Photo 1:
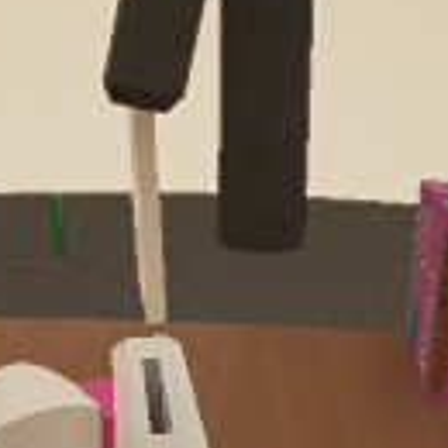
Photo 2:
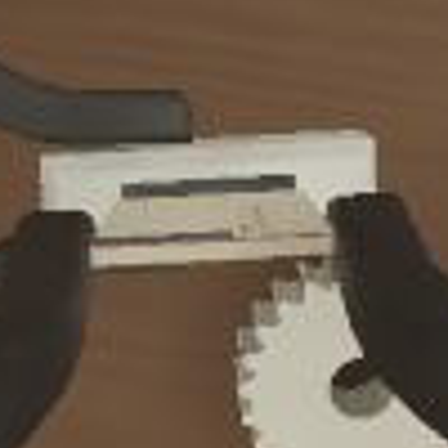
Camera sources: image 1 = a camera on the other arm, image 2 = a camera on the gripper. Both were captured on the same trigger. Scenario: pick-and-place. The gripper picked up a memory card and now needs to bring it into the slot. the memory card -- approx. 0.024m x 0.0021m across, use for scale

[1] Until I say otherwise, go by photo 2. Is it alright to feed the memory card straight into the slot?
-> Yes. It's lined up and straight, so slide it straight in.
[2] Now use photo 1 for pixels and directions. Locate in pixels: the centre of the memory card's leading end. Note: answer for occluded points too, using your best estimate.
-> [150, 294]
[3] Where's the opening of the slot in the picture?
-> [155, 392]
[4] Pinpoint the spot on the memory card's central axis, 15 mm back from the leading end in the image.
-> [143, 175]
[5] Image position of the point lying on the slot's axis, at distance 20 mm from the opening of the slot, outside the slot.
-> [147, 242]
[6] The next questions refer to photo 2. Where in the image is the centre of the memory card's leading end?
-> [209, 202]
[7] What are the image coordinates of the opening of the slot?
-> [208, 188]
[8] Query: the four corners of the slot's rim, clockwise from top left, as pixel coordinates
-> [120, 183], [295, 173], [296, 192], [122, 202]
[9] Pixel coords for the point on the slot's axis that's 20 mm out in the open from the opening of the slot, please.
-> [211, 211]
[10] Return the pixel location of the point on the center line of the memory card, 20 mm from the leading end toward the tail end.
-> [211, 229]
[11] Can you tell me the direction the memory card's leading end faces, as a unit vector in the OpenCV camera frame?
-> [-0.02, -0.12, 0.99]
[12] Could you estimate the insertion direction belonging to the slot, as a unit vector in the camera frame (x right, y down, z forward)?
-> [-0.03, -0.13, 0.99]
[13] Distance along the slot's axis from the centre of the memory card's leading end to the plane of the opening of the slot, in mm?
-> 13 mm
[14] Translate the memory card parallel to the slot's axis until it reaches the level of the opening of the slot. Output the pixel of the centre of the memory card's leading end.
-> [208, 188]
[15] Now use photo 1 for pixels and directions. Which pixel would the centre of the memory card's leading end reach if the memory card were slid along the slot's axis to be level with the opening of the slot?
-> [155, 392]
